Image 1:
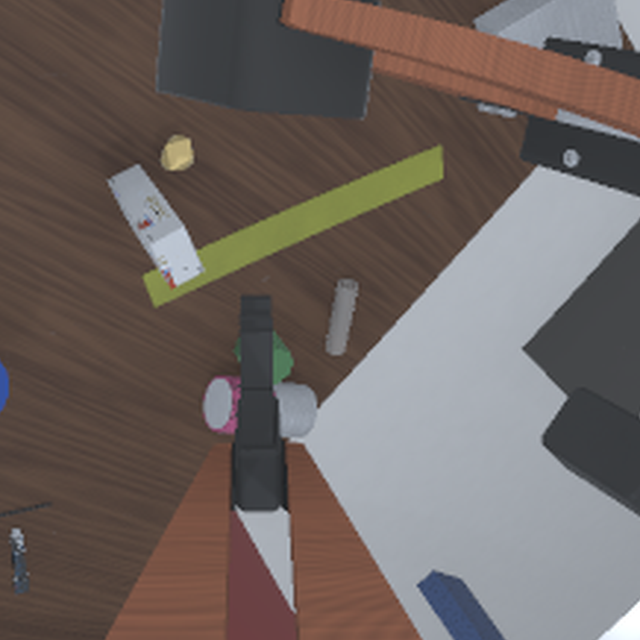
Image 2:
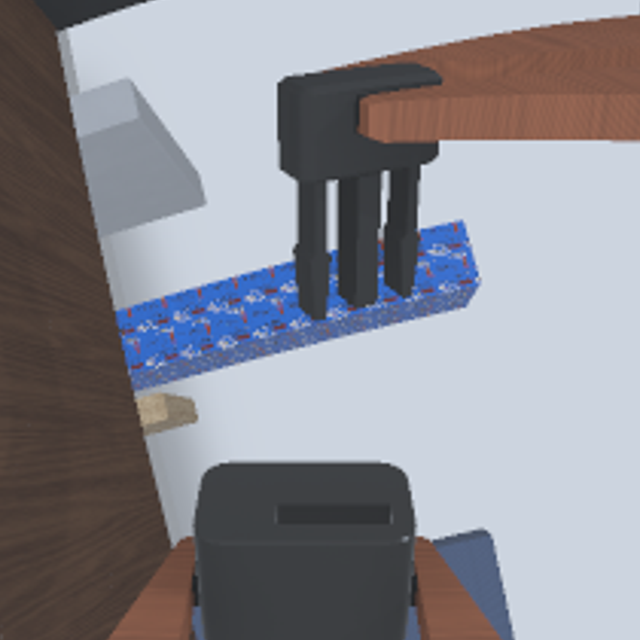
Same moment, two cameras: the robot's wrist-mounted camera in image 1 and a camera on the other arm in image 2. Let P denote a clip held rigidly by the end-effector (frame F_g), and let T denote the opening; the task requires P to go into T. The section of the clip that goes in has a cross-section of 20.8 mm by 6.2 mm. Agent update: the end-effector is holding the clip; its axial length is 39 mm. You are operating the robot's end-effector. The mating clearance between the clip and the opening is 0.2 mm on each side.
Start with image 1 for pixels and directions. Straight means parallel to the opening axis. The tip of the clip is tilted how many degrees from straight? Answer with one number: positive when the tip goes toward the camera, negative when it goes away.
+5°
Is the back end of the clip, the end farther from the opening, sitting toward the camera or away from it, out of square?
Away from it
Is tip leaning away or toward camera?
toward
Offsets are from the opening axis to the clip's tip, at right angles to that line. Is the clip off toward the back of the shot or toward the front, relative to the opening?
Toward the front
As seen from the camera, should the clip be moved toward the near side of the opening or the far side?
far
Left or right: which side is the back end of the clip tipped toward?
Right
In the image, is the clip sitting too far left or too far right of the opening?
Left
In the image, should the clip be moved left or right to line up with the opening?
Right
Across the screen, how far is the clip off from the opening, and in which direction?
2.5 mm to the left
